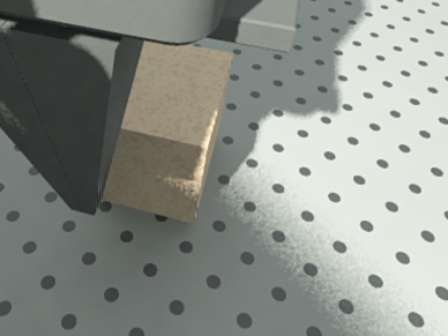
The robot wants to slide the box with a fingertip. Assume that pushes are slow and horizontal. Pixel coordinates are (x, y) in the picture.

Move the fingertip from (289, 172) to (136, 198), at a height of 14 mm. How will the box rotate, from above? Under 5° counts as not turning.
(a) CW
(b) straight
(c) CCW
a
